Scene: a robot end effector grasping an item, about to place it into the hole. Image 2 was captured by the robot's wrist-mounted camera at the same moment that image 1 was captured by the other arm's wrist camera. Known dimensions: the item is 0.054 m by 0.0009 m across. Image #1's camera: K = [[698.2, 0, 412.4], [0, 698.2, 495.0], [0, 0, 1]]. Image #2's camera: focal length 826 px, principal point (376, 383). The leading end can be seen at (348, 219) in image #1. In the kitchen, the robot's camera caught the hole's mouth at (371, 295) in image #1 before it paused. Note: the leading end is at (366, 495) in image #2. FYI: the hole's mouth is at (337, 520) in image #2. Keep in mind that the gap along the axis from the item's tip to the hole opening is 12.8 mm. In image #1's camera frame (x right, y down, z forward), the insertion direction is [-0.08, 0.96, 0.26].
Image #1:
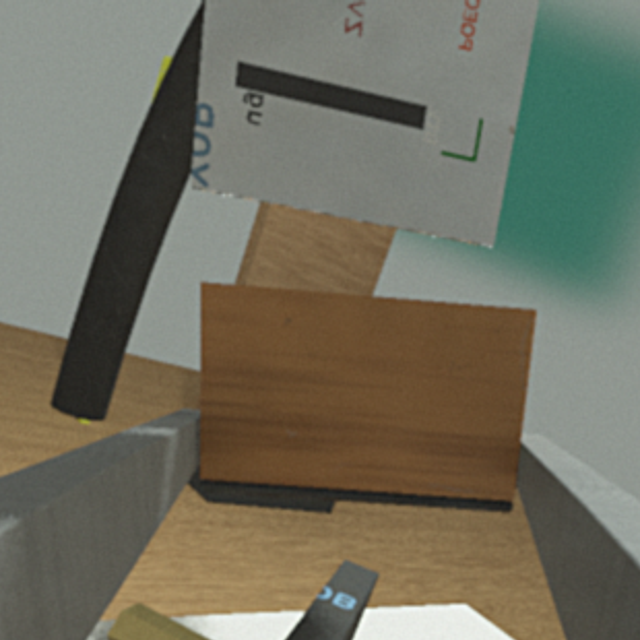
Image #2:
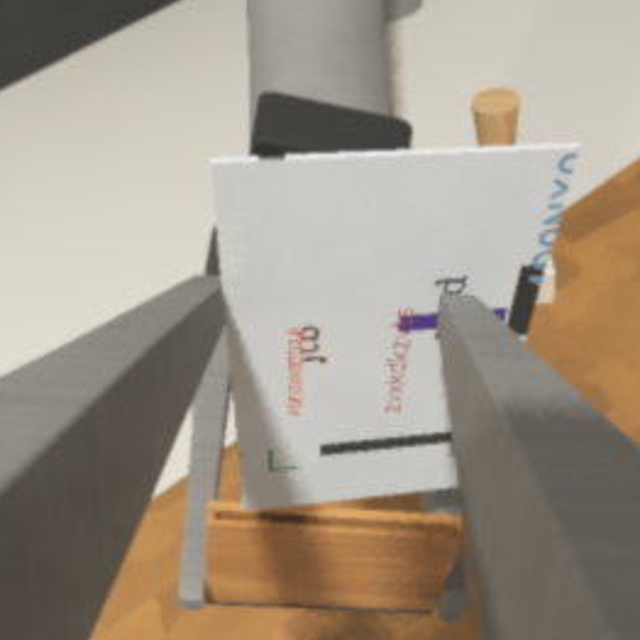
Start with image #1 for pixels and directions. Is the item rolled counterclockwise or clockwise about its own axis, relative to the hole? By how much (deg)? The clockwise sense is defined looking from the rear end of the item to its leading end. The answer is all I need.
Counterclockwise, 9 deg
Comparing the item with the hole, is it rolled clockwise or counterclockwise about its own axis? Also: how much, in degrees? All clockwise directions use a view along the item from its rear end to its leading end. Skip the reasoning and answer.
Counterclockwise, 9 deg
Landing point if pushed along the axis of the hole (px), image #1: (344, 293)
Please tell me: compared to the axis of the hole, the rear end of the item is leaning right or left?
Right
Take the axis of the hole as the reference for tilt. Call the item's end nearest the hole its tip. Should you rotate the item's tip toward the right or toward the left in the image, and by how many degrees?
Toward the right, 5°
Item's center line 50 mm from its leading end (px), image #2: (383, 332)
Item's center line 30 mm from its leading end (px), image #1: (374, 30)
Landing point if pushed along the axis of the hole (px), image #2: (358, 527)
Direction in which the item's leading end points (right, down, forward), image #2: [-0.07, 0.67, 0.74]
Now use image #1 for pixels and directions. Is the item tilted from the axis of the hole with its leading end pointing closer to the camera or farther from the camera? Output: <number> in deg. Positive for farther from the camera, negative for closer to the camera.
0
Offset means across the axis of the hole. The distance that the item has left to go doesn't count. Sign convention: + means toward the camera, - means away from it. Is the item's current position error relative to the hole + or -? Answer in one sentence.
The error is -.
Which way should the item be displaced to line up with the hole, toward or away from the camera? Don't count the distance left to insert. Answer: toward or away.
toward
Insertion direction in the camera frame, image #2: [-0.15, 0.67, 0.73]
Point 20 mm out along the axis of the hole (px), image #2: (349, 468)
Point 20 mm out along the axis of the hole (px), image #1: (378, 176)
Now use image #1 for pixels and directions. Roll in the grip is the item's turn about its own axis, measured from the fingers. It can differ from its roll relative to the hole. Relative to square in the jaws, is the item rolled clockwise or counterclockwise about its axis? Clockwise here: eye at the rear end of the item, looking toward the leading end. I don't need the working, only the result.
Counterclockwise
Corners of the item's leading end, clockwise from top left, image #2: (249, 507), (478, 481), (479, 484), (249, 510)
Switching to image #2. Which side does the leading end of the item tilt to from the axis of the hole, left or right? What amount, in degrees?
Right, 5 deg
